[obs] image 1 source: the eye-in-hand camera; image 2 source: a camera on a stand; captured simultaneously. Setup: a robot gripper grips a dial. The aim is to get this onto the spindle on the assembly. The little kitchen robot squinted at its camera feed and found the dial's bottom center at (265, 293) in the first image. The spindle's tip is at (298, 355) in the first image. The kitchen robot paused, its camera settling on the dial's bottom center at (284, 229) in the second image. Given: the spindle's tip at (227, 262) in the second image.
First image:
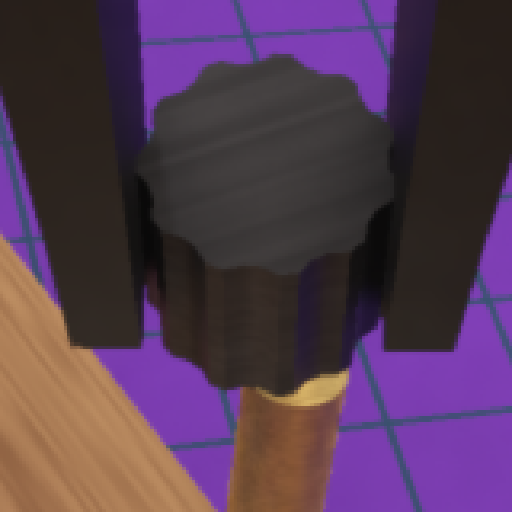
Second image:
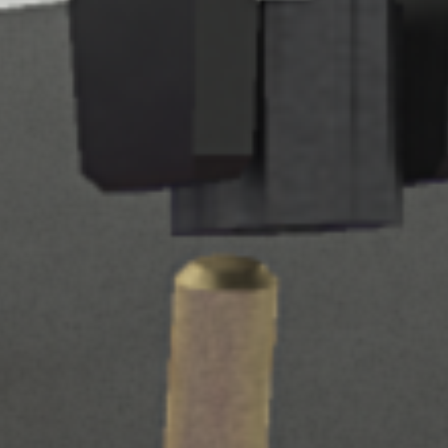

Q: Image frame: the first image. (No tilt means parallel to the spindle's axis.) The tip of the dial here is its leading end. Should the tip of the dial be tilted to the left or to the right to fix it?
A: The tip should be tilted to the left.
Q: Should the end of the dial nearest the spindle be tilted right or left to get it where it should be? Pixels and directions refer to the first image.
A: left
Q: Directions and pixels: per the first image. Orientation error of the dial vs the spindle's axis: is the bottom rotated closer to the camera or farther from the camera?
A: farther
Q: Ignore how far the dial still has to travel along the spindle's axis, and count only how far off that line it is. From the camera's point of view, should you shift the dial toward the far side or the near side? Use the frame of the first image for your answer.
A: The near side
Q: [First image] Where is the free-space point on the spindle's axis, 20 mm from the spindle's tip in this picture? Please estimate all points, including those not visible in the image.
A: (328, 158)
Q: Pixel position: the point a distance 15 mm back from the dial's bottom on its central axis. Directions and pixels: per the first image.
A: (267, 184)
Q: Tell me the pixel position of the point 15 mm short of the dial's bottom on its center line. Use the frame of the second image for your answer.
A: (283, 44)
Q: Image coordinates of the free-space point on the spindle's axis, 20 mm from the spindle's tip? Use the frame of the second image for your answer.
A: (244, 18)
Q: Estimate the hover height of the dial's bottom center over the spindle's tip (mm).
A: 3 mm
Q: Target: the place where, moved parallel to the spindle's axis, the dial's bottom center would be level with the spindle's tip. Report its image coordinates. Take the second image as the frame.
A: (281, 267)
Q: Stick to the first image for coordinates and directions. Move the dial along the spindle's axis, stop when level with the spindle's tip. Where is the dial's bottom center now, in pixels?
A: (261, 321)
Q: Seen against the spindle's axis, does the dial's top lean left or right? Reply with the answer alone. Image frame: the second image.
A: left
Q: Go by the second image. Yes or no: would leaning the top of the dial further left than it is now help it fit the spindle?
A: no
